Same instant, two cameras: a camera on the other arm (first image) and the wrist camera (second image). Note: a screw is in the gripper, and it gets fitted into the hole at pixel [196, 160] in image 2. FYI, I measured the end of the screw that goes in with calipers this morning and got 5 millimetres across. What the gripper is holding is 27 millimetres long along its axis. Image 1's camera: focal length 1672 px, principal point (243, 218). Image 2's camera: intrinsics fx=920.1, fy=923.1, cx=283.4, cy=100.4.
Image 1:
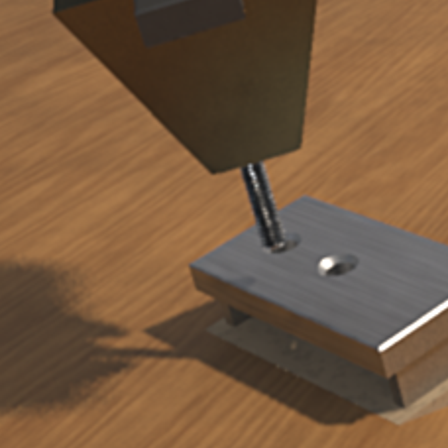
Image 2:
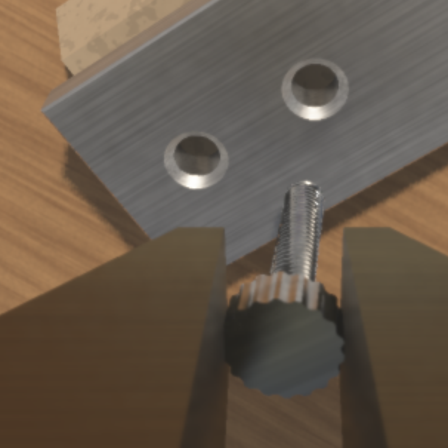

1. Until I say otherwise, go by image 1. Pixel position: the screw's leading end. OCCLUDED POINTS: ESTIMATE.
(274, 243)

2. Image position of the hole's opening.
(282, 242)

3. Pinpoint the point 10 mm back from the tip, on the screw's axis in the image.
(261, 197)

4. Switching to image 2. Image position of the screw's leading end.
(304, 197)

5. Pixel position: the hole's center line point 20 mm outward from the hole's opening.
(180, 249)

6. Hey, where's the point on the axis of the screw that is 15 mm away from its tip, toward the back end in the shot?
(293, 271)

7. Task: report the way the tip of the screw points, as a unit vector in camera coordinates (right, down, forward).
[0.10, -0.43, 0.90]

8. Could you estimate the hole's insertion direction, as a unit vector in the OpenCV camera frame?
[0.00, -0.42, 0.91]

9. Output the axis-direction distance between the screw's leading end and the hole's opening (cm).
0.7 cm

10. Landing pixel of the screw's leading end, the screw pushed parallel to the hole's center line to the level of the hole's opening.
(303, 167)

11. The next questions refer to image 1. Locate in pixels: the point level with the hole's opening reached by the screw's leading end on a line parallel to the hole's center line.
(283, 276)

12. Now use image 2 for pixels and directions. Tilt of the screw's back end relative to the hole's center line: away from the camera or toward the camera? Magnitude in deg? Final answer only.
away, 1°

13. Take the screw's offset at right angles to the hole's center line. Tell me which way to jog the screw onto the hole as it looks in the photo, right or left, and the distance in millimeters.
Left, 14 millimeters

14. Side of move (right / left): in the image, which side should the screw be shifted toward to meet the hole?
Left

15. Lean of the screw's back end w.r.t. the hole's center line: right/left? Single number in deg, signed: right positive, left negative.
-6

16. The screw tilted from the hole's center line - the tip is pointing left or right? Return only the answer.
right

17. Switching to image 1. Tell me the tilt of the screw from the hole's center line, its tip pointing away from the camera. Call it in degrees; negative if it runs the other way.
-6
